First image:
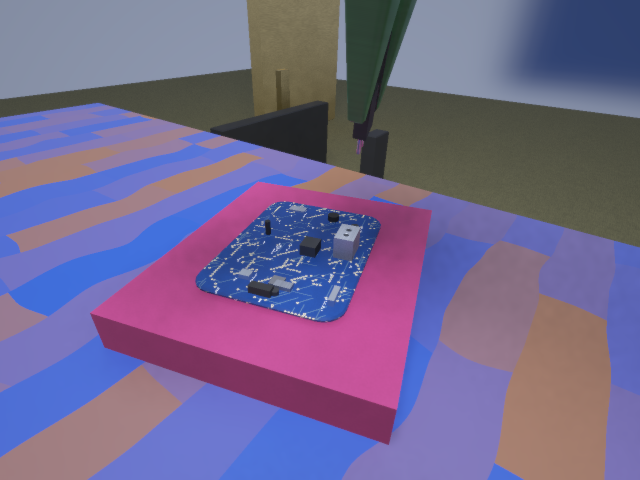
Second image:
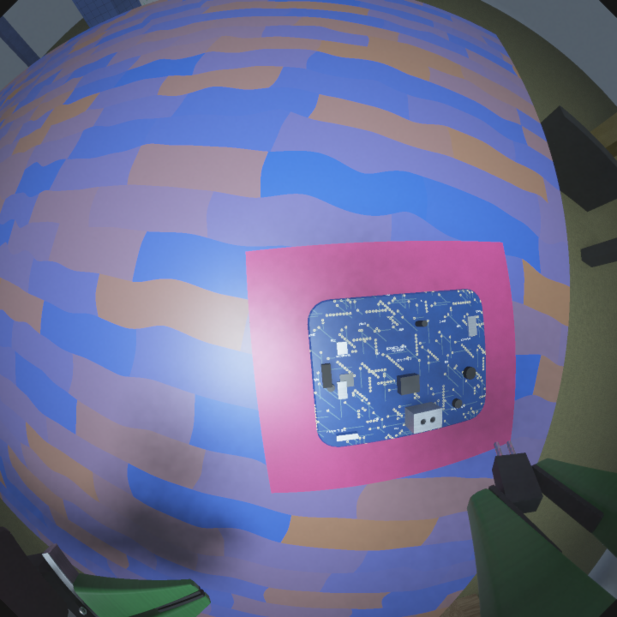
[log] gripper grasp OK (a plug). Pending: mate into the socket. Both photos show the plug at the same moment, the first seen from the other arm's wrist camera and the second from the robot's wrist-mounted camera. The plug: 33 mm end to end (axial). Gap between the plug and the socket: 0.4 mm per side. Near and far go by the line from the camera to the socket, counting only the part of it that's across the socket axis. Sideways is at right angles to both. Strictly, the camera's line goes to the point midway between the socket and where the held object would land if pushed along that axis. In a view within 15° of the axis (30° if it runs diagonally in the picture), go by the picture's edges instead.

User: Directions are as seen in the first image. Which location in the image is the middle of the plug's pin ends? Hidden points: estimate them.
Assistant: x=359, y=149

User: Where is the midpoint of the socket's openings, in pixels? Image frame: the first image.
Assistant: x=347, y=232

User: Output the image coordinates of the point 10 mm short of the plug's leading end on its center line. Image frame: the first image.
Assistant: x=362, y=133

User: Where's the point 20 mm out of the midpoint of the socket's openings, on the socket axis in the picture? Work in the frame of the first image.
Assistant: x=350, y=195

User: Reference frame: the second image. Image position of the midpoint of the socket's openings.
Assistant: x=428, y=420

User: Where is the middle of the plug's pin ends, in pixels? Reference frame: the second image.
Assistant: x=502, y=443

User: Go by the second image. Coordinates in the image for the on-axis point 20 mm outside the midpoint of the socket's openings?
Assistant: x=449, y=436

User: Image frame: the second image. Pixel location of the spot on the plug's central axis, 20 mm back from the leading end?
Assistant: x=514, y=478

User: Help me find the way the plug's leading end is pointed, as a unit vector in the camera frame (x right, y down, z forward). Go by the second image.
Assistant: [0.41, -0.11, 0.90]

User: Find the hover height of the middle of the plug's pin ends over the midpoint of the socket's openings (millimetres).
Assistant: 38.8

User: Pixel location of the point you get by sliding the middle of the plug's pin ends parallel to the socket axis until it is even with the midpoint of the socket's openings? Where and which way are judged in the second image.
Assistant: x=451, y=414

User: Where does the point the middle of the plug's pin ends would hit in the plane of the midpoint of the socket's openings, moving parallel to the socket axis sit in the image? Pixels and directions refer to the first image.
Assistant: x=353, y=220

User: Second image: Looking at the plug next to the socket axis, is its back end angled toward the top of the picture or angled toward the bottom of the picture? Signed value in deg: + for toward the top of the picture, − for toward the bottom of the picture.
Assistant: -23

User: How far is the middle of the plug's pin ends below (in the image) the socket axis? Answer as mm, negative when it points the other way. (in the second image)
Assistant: -8.5

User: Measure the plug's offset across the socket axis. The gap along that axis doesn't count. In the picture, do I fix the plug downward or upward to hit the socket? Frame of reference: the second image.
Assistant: Fix it downward in the picture.

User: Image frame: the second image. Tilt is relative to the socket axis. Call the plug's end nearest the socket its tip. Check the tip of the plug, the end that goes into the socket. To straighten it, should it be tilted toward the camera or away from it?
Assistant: Toward the camera

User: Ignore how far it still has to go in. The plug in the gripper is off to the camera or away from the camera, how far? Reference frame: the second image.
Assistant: Away from the camera, 10.0 mm.

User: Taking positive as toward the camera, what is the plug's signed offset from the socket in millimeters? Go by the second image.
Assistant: -10.0 mm

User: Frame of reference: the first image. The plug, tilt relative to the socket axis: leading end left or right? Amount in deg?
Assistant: 2 degrees left

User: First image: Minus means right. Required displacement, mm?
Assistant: 2.7 mm

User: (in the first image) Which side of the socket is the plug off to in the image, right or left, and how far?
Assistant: Right, 2.7 mm
